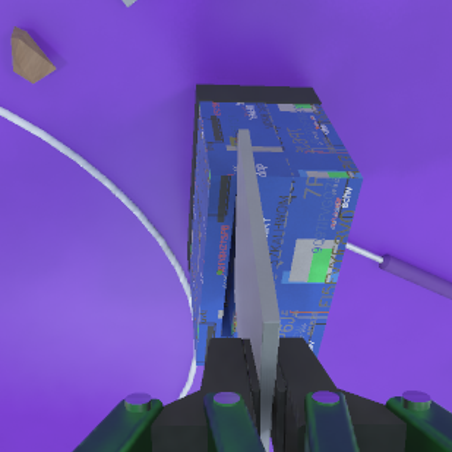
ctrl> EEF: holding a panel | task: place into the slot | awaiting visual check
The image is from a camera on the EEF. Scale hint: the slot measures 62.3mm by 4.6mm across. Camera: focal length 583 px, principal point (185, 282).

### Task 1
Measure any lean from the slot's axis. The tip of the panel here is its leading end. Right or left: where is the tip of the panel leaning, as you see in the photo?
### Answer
right
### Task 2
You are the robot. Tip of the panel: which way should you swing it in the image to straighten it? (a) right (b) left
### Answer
b
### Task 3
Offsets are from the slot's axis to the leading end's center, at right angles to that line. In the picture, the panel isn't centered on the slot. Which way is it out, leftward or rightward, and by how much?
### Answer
Rightward, 5.5 mm
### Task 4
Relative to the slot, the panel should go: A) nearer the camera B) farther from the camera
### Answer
B
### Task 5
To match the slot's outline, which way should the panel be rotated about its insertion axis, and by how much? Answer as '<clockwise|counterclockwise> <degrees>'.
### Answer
clockwise 4.3
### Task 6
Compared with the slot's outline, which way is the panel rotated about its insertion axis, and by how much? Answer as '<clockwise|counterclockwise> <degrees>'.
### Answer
counterclockwise 4.3
